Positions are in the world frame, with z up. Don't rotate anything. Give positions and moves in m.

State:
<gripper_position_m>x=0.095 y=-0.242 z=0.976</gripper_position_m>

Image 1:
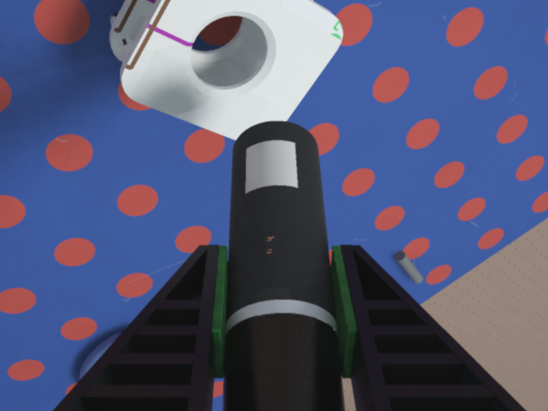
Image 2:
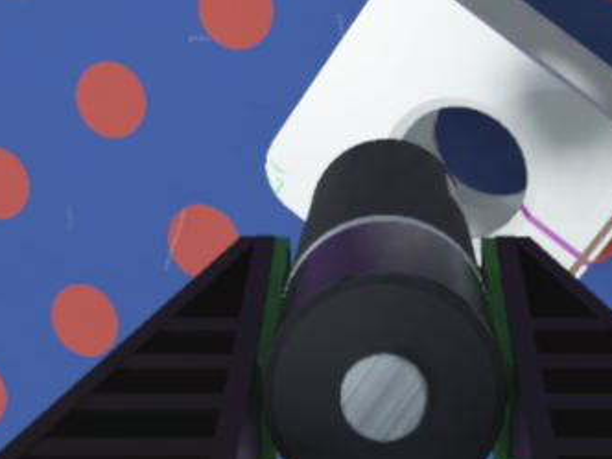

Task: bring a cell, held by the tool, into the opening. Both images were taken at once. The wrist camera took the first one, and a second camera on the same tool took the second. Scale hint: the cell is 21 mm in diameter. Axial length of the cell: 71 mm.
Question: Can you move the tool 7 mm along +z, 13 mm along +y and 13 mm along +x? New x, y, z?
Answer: x=0.108 y=-0.229 z=0.983
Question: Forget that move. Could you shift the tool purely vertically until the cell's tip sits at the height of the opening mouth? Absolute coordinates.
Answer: x=0.095 y=-0.242 z=0.937
